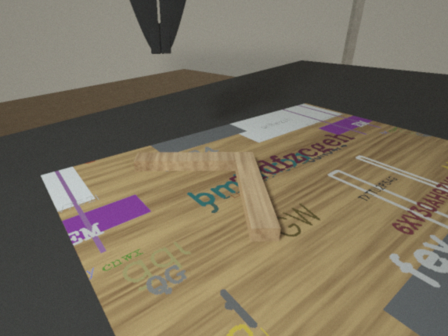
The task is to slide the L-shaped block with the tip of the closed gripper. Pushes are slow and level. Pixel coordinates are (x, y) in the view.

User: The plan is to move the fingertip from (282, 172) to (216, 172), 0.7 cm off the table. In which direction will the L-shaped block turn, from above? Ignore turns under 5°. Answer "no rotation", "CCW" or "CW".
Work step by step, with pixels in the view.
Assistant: In the view, it goes mostly left.
The center of mass is at (218, 174).
The push's line passes through the center of mass.
Pushing left, through the center of mass, slides it with almost no turn.
Answer: no rotation
